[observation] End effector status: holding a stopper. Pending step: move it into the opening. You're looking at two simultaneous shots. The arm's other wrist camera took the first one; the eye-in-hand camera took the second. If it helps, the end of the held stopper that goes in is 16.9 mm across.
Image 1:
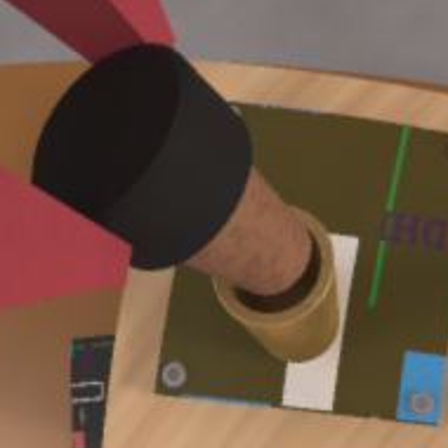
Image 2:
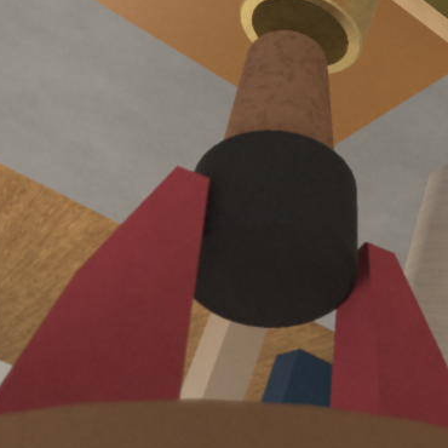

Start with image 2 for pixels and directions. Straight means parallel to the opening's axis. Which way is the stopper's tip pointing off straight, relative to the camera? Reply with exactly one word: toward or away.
away
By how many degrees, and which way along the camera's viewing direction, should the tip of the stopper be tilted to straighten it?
19° toward the camera
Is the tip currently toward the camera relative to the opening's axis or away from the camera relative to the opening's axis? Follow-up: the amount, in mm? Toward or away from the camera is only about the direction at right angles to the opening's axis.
away, 1 mm
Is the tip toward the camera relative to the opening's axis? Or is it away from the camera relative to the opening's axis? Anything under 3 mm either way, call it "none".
none
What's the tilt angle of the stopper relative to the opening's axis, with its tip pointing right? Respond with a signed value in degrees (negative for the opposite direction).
-10
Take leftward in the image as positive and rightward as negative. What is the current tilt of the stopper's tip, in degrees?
10°
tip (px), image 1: (273, 254)
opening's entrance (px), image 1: (272, 264)
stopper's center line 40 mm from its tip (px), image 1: (132, 152)
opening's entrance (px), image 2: (299, 33)
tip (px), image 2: (286, 65)
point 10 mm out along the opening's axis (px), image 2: (282, 78)
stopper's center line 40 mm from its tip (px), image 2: (270, 241)
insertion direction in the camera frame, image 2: [0.27, -0.84, 0.47]
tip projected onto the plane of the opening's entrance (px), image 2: (298, 35)
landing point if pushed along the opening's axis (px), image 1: (277, 263)
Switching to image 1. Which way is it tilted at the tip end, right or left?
right
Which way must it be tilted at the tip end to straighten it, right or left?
left
